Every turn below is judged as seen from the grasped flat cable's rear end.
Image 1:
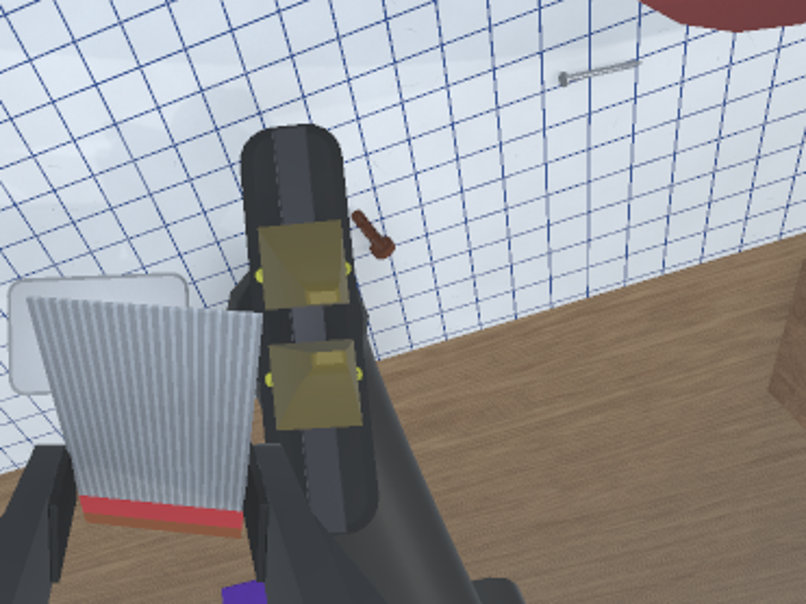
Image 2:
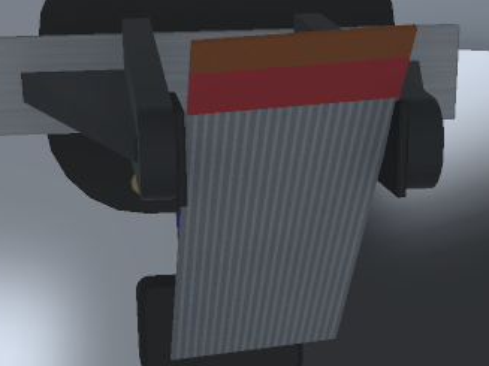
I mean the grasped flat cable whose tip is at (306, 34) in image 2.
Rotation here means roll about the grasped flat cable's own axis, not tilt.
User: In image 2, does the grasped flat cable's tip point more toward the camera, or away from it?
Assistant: Toward

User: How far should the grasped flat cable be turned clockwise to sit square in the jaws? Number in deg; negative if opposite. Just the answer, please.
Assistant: -7

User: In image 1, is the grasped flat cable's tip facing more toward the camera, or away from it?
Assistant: Away
